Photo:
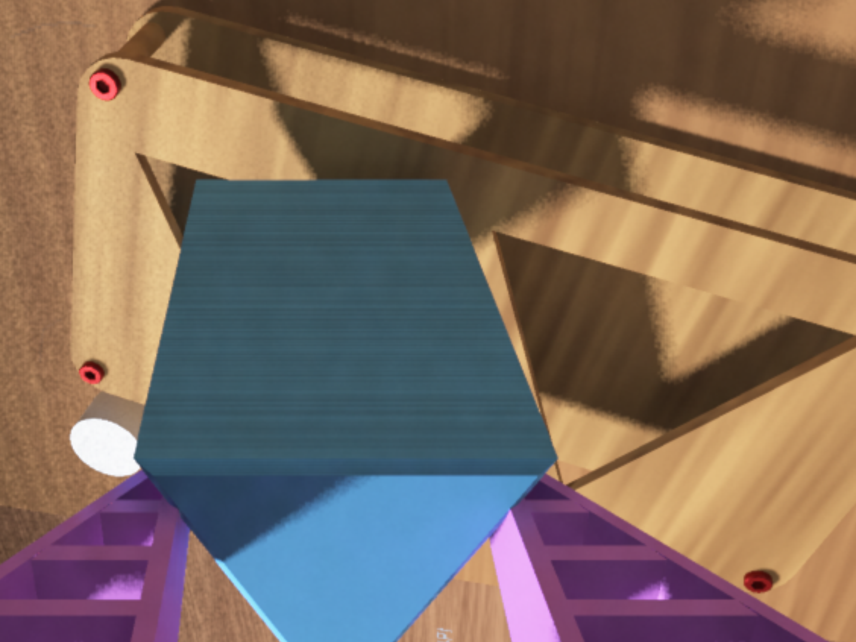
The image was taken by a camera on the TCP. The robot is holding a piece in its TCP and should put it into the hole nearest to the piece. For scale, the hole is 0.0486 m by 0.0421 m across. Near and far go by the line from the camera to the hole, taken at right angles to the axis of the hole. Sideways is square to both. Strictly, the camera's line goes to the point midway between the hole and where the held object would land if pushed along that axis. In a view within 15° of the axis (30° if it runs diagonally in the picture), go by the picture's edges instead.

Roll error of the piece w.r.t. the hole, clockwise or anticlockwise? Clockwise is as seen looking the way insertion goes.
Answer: anticlockwise
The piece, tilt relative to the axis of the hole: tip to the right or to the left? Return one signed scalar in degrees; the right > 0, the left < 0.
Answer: -10
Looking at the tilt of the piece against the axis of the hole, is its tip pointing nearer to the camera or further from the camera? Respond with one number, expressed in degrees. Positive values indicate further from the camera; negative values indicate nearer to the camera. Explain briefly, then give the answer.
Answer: Tip at (320, 243)
50 mm back along its center line: (331, 397)
If it were straight, that would be at (236, 435)
The difference has a component of 63.6 px nearer to the camera
At about 5.23 px/mm, that's 63.6 / 5.23 = 12.2 mm
Its rear end leans asin(12.2 / 50) = 14° that way, so its tip points further from the camera
Answer: 14
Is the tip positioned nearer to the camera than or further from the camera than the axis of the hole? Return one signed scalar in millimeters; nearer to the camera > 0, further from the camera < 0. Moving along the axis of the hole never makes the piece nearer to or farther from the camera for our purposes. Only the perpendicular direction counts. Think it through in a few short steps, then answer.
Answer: Tip at (320, 243), hole at (248, 249)
Gap along the axis ≈ 7.7 mm
Pushed straight in, it lands at (329, 221)
Its miss has a component of 61.8 px nearer to the camera
Scale that way ≈ 4.36 px/mm
Offset = 61.8 / 4.36 = 14.2 mm
Answer: 14.2
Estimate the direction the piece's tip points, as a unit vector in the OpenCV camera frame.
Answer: [0.00, -0.49, 0.87]
